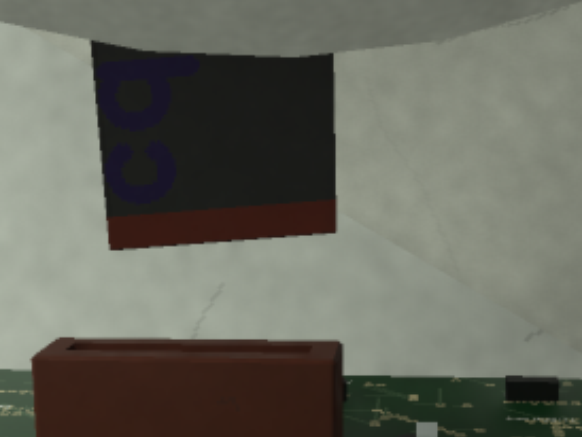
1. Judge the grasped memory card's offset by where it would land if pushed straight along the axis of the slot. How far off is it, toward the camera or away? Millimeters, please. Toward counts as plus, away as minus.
-6 mm
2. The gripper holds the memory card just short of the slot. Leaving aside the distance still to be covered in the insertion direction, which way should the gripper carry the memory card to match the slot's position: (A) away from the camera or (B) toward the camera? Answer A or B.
B
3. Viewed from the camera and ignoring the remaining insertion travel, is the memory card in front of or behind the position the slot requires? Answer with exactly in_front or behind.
behind
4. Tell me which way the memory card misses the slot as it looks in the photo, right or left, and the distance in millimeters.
Right, 4 millimeters
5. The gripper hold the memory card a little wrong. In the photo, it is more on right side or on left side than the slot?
Right side
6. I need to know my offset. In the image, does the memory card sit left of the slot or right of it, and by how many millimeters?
Right of it, 4 mm
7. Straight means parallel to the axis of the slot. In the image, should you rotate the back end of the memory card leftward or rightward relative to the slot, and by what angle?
Rightward, 2°
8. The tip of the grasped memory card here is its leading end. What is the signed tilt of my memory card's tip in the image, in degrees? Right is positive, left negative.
2°
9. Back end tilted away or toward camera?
toward
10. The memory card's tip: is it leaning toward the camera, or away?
away
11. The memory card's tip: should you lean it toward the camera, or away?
toward
